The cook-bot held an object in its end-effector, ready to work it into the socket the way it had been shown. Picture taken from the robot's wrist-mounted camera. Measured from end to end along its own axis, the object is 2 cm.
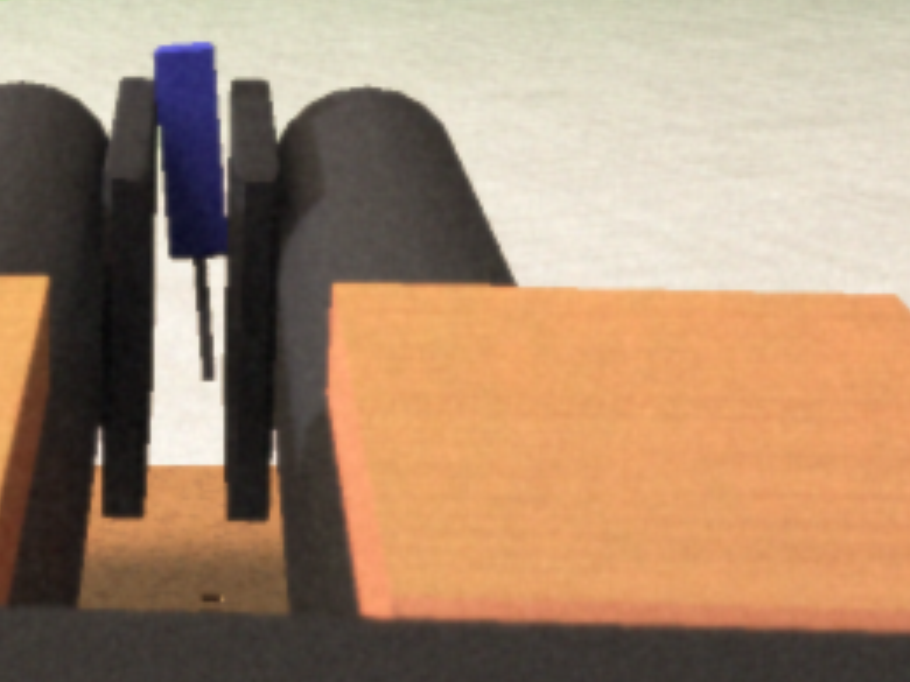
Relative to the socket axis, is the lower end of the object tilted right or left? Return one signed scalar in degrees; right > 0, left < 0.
4

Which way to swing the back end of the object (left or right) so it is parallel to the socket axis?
Right

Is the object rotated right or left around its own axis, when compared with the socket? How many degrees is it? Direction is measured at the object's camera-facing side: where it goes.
2° right

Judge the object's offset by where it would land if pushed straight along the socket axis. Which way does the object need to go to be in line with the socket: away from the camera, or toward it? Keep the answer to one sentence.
It needs to go toward the camera.

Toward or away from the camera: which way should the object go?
Toward the camera

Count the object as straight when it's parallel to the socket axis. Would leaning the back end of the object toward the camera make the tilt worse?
No

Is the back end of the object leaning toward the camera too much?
No
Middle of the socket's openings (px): (211, 613)
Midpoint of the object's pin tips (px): (208, 373)
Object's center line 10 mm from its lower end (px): (196, 210)
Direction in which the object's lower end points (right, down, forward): [0.08, 0.99, 0.15]
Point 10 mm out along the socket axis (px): (209, 457)
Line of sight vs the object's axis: 80°
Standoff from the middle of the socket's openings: 13.9 mm
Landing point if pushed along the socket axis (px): (210, 585)
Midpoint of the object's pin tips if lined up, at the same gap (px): (209, 394)
